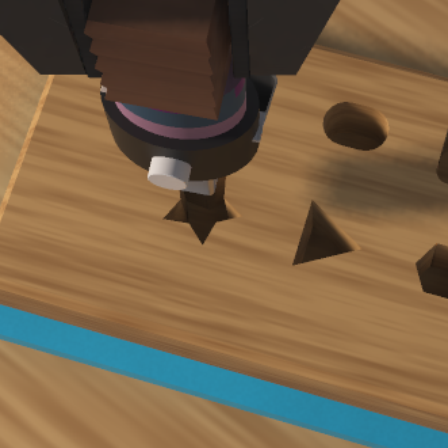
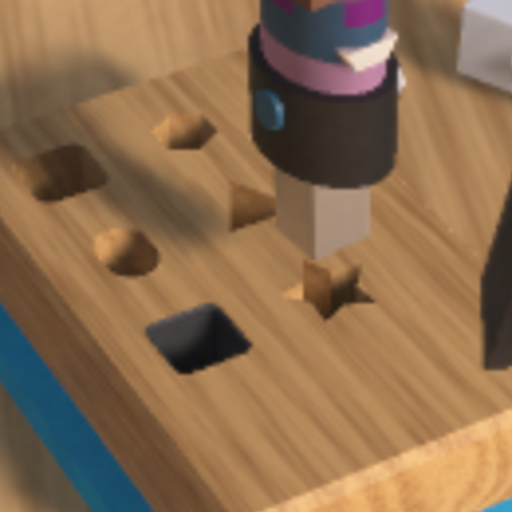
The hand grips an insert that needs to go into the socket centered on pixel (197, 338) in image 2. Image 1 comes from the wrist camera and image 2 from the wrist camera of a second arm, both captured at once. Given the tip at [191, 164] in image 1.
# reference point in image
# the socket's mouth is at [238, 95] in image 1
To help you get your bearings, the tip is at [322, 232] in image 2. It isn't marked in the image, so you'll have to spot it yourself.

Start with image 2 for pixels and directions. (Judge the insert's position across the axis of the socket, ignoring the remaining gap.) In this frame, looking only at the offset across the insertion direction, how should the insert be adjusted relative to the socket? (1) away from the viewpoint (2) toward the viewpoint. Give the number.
2
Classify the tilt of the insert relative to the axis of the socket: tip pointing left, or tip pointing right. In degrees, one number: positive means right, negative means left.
2
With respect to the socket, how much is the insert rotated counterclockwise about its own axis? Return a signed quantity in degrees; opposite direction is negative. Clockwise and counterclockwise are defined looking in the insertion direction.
6
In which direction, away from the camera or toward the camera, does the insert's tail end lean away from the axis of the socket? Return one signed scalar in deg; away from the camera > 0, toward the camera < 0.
1
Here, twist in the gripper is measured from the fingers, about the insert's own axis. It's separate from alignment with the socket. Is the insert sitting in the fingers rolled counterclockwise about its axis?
No
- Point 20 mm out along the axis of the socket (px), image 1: [229, 43]
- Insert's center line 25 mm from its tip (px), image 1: [180, 100]
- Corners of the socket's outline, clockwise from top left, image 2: [144, 328], [213, 302], [251, 348], [181, 375]
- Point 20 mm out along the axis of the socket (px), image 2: [195, 218]
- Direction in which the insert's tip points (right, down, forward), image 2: [0.05, 0.64, 0.77]
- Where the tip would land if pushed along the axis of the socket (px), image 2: [319, 300]
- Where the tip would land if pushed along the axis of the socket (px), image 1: [198, 189]
